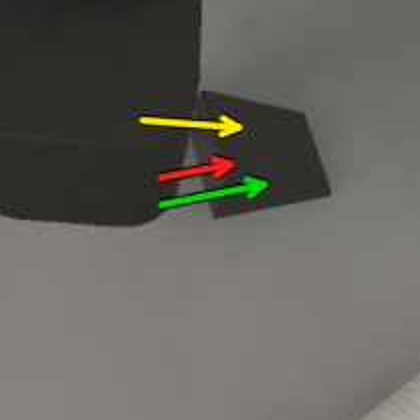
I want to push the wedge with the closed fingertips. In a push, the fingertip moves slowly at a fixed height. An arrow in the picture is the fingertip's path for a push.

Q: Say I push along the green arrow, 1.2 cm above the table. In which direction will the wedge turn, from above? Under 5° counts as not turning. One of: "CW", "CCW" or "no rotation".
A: CCW
